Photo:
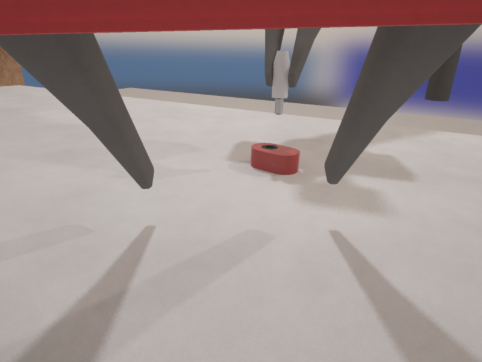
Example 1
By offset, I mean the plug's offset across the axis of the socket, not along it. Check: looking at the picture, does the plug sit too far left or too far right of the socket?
Too far right
